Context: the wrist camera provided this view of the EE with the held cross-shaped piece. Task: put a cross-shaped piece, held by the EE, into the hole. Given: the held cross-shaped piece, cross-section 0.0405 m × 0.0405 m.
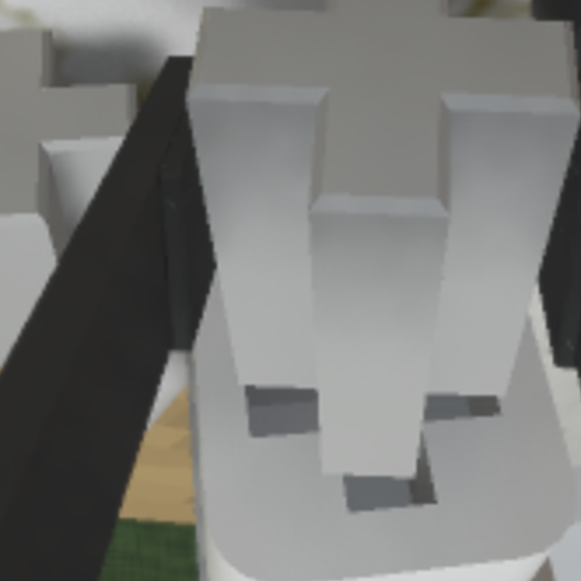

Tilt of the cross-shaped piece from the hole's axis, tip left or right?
Right

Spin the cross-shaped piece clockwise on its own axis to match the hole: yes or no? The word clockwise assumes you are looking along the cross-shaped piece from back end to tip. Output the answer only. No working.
No

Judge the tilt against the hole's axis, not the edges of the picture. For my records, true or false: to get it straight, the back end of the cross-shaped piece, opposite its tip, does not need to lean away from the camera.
False

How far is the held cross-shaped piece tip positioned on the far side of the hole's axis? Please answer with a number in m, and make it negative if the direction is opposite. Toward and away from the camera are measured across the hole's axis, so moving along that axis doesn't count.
0.0009

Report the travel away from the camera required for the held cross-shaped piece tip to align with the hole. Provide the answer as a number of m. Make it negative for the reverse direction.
-0.0009

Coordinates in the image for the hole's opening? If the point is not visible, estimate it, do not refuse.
[371, 387]

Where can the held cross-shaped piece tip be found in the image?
[373, 355]

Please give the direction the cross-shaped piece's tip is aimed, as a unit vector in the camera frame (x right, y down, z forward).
[-0.02, 0.58, 0.81]

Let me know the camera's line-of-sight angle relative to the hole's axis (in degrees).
28 degrees

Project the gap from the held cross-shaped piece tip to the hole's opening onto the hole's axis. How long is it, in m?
0.0085 m

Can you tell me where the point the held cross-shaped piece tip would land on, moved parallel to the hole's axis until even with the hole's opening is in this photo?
[367, 380]

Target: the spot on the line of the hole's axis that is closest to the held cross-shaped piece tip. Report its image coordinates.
[378, 362]
